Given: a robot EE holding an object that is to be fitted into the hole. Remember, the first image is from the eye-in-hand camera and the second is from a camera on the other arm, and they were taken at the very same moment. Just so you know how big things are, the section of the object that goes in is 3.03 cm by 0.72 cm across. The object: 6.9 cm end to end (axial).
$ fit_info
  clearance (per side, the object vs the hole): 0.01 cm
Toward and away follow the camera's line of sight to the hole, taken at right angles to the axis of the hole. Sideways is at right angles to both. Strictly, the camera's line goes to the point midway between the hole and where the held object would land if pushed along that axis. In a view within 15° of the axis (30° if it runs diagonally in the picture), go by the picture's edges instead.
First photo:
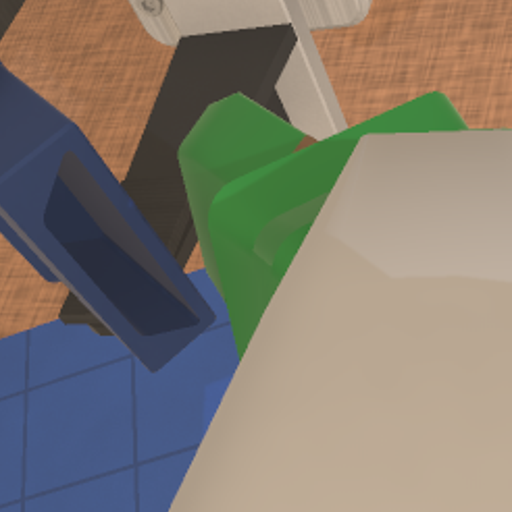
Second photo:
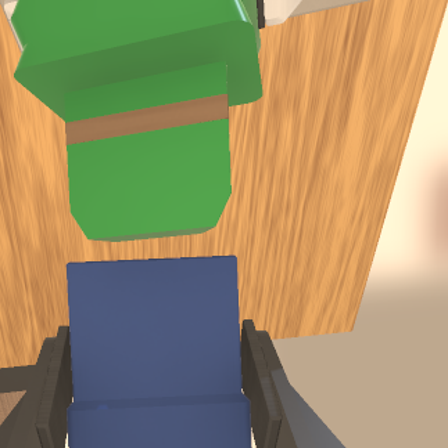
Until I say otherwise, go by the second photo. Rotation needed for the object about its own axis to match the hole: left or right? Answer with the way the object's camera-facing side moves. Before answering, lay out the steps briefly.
Across its tip, its midline runs from (95, 241) to (215, 229)
Matched to the hole, that would run from (90, 238) to (215, 232)
So it's rolled about 18° left
Final answer: right
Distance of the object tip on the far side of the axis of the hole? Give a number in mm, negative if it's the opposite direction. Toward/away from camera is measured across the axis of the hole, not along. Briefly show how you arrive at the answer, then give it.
The second photo: tip at (153, 235), hole at (151, 262)
The first photo: tip at (213, 207), hole at (119, 264)
Let g be the gap along the axis, d the offset away from the second photo's camera, and s the offset to the right in the second photo
s ≈ 0.6 mm
In the second photo it looks 4.9 mm out along the axis: 0.99 g - 0.12 d = 4.9
In the first photo it looks -12.5 mm across the axis (down is positive): 0.99 d - 0.14 s = -12.5
Solving: g = 3.4 mm, d = -12.5 mm
Final answer: -12.5
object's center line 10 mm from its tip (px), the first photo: (260, 243)
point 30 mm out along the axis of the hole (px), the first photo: (262, 395)
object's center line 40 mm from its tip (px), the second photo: (142, 16)
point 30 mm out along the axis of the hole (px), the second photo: (144, 119)
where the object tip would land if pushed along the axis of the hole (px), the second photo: (154, 253)
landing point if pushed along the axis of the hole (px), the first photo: (198, 195)
